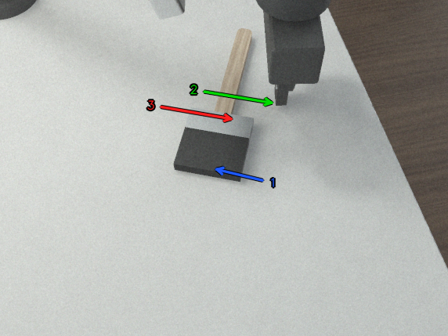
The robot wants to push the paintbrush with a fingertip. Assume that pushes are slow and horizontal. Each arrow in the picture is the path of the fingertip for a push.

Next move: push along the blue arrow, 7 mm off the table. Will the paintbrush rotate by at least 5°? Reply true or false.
true
